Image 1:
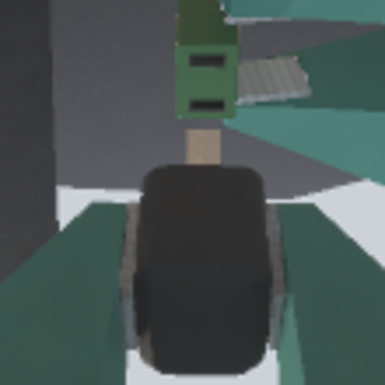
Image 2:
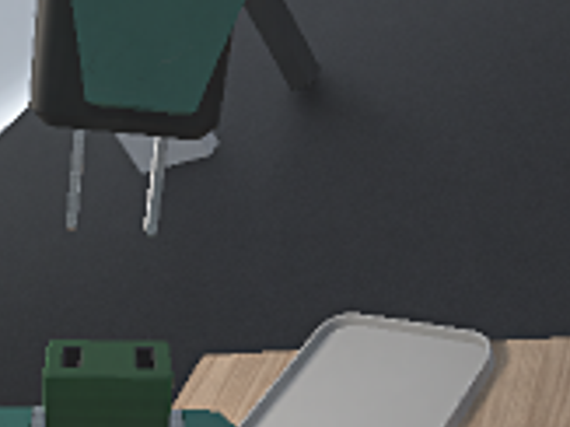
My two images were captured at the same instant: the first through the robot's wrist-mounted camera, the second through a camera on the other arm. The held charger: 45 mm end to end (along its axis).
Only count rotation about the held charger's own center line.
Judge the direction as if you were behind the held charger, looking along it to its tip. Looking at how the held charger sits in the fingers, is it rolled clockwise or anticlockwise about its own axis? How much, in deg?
0°
